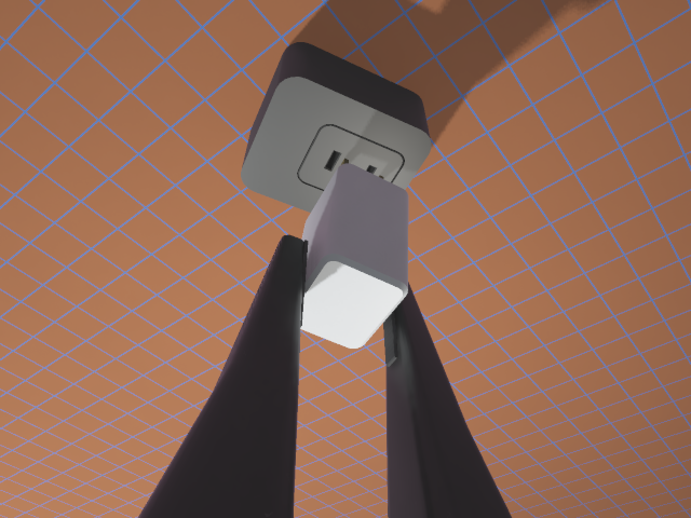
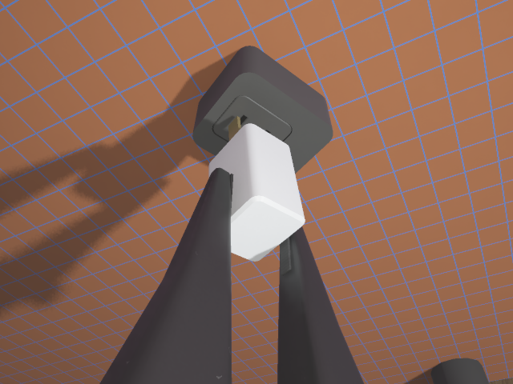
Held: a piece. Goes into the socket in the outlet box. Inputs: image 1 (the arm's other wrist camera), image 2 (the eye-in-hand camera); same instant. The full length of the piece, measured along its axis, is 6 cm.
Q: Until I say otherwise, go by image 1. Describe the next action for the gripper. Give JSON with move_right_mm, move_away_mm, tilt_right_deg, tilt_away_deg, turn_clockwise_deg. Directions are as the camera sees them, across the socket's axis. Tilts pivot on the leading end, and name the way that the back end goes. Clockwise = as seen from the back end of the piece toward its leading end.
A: {"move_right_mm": -3.0, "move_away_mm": -1.3, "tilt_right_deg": 5, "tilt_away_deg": 1, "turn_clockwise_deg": -1}
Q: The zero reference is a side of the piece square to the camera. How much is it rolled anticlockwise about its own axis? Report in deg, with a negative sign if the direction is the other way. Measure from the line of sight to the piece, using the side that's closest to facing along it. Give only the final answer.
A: -22.1
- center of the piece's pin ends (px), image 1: (359, 174)
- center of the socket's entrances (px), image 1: (350, 168)
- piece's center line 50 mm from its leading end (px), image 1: (347, 279)
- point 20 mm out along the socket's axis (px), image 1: (350, 205)
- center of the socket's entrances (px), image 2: (252, 129)
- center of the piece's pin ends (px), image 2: (245, 128)
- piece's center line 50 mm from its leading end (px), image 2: (254, 211)
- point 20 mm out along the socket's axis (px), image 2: (251, 157)
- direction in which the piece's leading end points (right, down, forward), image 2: [-0.08, -0.69, 0.72]
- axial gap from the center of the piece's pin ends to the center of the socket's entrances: 1.6 mm
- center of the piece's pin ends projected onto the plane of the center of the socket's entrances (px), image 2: (245, 126)
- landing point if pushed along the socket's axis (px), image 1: (359, 171)
